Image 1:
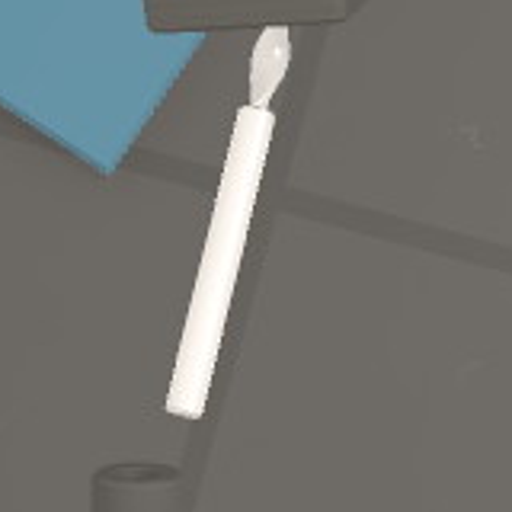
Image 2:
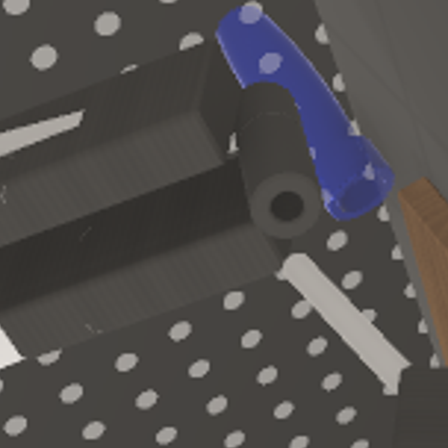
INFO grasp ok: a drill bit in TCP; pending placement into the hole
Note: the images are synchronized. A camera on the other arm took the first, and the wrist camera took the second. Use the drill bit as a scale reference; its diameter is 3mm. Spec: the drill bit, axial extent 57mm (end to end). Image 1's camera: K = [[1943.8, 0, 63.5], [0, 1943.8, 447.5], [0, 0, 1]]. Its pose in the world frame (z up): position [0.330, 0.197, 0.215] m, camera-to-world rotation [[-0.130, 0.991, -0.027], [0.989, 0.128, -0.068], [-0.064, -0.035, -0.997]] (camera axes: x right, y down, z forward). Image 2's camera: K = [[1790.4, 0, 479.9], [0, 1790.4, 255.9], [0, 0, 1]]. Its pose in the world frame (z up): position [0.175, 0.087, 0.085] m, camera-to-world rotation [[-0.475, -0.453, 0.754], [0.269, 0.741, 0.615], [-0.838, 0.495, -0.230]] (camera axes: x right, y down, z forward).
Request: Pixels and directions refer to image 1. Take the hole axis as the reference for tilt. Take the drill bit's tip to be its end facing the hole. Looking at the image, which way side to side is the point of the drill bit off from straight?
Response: Left
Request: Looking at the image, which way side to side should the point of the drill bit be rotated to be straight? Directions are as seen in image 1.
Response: Right
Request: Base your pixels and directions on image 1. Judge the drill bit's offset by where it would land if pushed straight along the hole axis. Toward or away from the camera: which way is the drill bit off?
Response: Toward the camera
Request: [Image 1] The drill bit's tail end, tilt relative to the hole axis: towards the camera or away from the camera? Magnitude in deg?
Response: 18° away
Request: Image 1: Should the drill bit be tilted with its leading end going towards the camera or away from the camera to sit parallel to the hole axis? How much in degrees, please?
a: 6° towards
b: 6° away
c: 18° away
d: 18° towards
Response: c
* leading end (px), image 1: (182, 414)
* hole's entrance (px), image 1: (138, 472)
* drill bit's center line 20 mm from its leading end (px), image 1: (241, 176)
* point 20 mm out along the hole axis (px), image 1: (140, 227)
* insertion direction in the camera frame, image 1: [0.00, 0.97, 0.23]
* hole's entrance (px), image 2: (287, 207)
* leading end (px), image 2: (293, 263)
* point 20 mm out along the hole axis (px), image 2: (312, 305)
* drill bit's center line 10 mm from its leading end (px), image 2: (342, 315)
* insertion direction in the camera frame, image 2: [-0.21, -0.48, 0.85]
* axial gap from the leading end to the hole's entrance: 5.1 mm
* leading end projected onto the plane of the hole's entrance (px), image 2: (287, 240)
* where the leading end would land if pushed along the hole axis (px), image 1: (181, 477)
